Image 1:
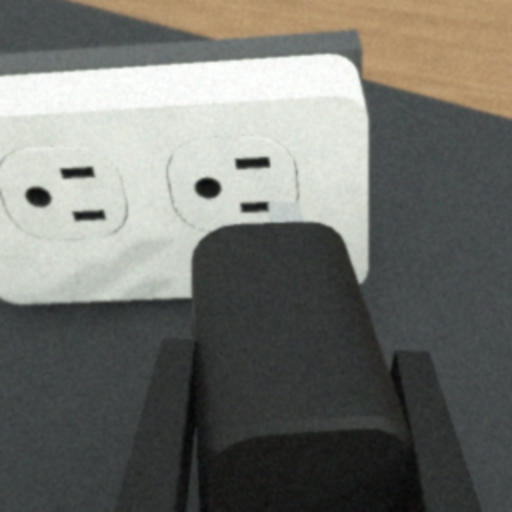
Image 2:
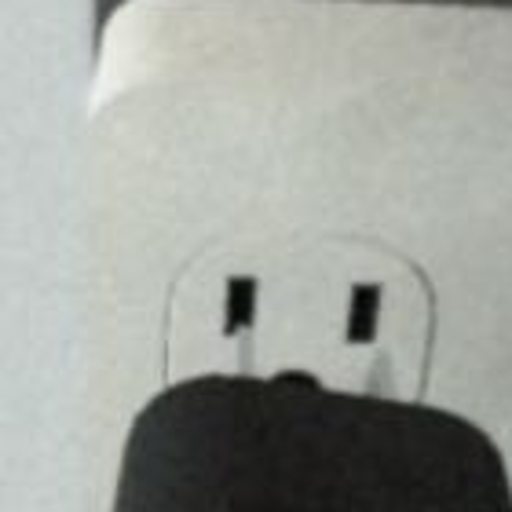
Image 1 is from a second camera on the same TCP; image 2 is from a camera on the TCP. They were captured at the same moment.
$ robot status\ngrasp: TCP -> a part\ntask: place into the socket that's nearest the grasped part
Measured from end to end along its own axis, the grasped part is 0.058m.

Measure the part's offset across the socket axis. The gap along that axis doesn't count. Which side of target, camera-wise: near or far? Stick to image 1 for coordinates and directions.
Near.

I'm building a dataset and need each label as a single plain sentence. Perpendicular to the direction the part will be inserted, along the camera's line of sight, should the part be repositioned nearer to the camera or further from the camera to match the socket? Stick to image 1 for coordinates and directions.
It should be repositioned further from the camera.

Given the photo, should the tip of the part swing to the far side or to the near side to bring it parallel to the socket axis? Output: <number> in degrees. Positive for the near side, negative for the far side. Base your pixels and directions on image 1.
1.1

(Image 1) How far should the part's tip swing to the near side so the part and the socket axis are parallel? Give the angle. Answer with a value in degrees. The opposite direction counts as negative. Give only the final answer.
1.1

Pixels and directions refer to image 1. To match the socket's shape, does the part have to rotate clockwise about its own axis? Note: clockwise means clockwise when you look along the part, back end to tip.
No

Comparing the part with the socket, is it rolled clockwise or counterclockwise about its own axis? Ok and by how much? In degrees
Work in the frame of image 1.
Clockwise, 7.3°
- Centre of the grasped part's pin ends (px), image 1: (256, 228)
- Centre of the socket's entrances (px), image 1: (233, 186)
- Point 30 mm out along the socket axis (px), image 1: (225, 279)
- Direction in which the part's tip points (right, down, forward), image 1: [-0.10, -0.51, 0.85]
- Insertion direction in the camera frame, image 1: [0.03, -0.53, 0.85]
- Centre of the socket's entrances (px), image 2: (298, 349)
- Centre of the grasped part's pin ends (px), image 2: (296, 410)
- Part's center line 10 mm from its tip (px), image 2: (299, 475)
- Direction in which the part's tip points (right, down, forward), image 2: [0.03, -0.41, 0.91]
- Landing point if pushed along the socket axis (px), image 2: (293, 303)
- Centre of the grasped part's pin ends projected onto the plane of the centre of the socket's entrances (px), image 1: (258, 182)

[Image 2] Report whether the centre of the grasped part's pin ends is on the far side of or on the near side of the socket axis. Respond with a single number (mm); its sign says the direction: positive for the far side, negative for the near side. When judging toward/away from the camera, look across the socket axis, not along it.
-6

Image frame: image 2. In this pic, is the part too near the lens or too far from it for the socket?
Too near
